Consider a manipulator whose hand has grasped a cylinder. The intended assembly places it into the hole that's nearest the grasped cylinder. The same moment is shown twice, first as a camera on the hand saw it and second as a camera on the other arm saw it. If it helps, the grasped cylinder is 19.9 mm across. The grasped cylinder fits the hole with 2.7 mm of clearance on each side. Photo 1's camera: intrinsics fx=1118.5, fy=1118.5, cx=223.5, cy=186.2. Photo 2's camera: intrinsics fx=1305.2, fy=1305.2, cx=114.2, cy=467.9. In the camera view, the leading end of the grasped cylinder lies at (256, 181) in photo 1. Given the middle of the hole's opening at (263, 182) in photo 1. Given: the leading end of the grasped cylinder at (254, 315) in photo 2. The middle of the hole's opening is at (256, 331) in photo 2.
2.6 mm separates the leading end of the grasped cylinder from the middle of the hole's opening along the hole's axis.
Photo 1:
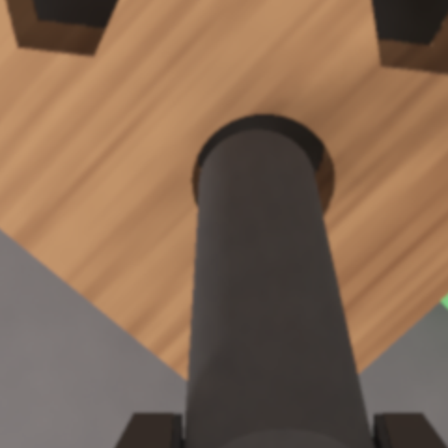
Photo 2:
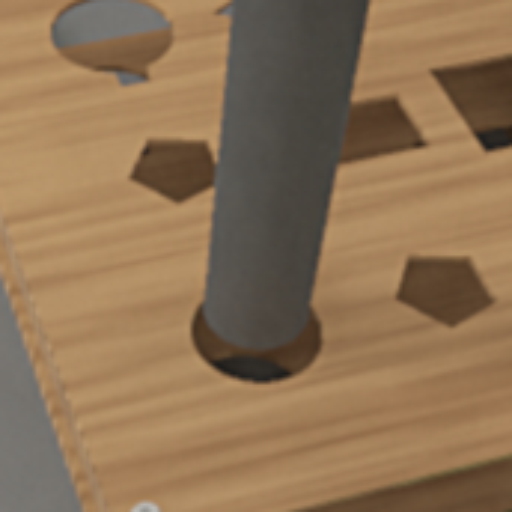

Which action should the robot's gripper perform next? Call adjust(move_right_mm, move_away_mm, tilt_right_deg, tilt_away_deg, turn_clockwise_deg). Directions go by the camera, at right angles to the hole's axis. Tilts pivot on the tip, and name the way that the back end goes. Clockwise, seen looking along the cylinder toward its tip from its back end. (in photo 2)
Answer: adjust(0.8, -1.6, 0, 0, 0)
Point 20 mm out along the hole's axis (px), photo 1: (267, 226)
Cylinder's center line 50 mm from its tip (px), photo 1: (267, 313)
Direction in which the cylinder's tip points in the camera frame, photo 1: [0.00, -0.35, 0.94]
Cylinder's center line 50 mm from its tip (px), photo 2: (285, 104)
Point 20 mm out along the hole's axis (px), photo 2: (267, 257)
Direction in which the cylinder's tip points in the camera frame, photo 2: [-0.01, 0.57, 0.82]
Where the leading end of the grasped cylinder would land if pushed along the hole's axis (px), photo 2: (253, 324)
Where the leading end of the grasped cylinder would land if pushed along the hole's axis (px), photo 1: (256, 175)
